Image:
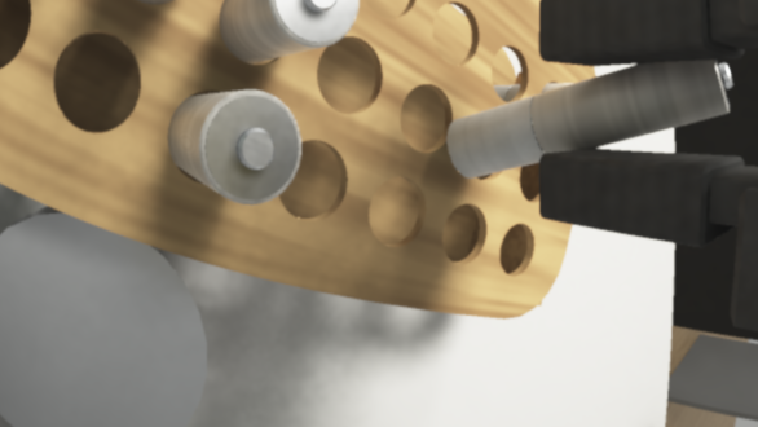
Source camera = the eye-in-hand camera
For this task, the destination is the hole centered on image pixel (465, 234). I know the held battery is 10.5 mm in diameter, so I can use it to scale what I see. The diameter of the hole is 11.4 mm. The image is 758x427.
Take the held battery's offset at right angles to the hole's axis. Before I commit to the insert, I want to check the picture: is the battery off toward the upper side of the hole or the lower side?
It's off toward the upper side in the picture.

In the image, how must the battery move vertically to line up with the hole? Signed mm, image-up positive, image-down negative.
-14.9 mm

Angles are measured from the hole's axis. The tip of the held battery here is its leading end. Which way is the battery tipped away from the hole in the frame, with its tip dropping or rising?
dropping

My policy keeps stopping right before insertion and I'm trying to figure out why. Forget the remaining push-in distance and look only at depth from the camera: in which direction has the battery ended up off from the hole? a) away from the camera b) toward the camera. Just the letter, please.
b

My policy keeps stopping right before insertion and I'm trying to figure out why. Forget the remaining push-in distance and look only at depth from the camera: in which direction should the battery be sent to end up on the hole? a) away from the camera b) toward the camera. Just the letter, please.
a

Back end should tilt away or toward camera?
toward
